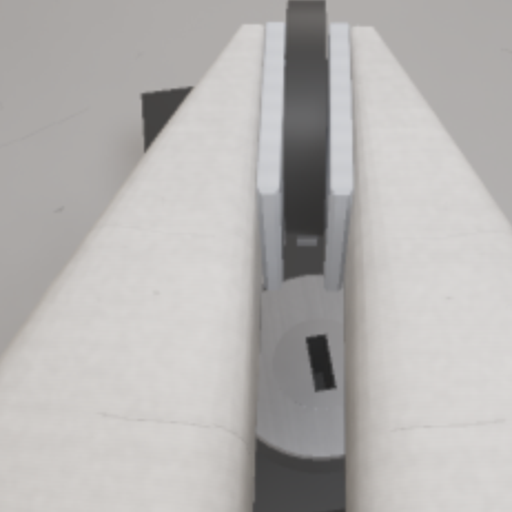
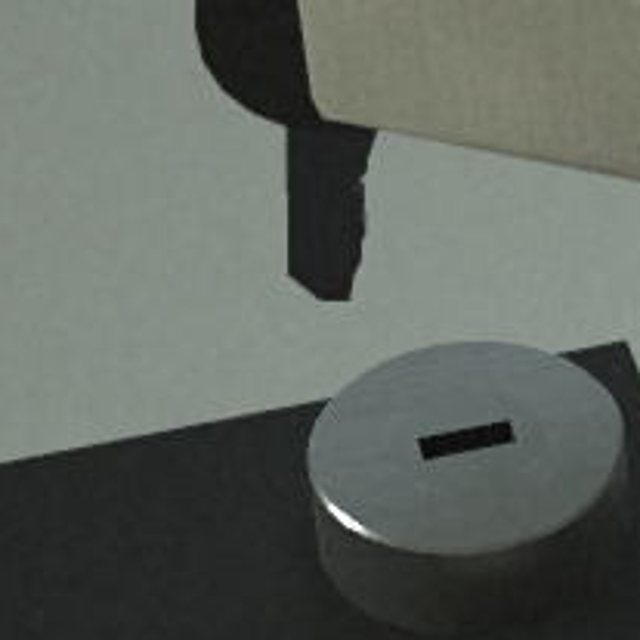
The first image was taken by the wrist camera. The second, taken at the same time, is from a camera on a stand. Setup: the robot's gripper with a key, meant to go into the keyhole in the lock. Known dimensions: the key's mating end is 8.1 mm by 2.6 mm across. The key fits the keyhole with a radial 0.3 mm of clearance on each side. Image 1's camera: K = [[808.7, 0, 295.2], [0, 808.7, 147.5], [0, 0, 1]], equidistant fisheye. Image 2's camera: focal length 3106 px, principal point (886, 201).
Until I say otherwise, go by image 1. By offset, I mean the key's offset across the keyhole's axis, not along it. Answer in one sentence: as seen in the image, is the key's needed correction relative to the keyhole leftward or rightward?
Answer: Its needed correction is rightward.
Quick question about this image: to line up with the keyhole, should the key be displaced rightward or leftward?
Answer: It should be displaced rightward.
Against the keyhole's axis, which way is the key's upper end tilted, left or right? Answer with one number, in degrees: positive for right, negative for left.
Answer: -1
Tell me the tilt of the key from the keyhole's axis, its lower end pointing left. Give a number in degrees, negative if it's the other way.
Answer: -1
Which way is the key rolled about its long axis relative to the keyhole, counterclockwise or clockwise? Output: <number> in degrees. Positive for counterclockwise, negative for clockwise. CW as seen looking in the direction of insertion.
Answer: -10
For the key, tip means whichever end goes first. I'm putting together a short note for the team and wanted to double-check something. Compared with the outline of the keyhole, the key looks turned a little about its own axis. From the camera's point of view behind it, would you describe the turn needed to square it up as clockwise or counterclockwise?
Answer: Counterclockwise
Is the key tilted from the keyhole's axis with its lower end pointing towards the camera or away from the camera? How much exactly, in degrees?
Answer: 5 deg away
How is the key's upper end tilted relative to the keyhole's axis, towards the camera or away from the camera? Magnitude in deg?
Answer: 5 deg towards
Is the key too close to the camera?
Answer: No.
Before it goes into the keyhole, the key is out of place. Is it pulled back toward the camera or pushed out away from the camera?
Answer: Pushed out
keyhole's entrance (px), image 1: (320, 362)
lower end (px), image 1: (307, 237)
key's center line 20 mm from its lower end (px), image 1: (306, 164)
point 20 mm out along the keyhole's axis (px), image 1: (325, 311)
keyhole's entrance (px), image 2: (466, 440)
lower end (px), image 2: (335, 292)
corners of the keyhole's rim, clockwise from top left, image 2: (416, 438), (509, 420), (516, 442), (423, 461)
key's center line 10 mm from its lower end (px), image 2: (335, 201)
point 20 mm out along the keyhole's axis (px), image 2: (452, 270)
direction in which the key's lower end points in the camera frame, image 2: [-0.11, 0.78, 0.61]
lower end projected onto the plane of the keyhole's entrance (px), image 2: (355, 467)
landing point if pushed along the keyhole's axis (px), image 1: (305, 299)
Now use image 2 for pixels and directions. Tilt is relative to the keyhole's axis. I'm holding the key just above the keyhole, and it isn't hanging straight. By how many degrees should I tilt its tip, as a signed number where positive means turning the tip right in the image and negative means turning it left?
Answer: 5°
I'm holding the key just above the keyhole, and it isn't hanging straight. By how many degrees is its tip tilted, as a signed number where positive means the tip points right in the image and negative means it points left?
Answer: -5°
